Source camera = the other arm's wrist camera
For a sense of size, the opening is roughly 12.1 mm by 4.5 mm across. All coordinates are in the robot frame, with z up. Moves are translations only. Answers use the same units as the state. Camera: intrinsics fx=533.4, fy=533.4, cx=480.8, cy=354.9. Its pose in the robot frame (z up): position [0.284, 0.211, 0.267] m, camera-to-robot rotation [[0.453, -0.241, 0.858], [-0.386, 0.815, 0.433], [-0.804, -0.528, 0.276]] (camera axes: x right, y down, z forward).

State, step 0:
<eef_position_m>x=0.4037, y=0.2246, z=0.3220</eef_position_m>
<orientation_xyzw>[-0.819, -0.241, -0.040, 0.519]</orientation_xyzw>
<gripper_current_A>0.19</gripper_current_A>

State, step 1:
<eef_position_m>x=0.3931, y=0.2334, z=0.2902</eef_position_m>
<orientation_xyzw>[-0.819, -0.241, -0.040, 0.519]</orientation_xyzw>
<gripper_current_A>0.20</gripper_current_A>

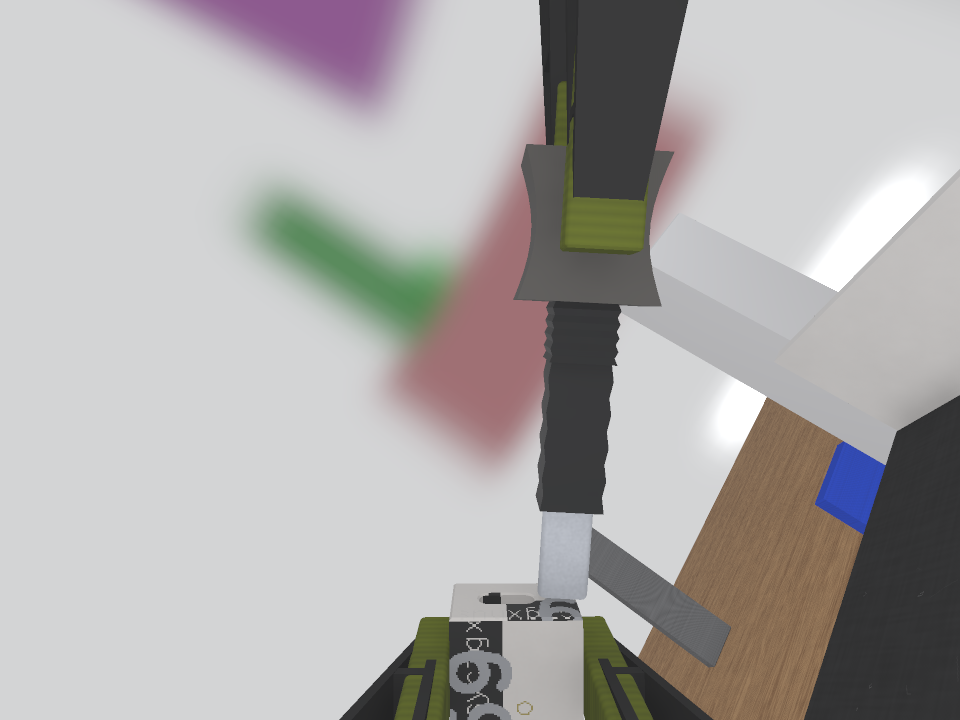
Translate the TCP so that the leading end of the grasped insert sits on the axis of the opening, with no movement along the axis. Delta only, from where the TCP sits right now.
x=-0.0056, y=0.0047, z=0.0097
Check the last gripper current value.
0.20 A
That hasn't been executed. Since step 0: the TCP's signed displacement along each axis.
x=-0.0106, y=0.0088, z=-0.0318
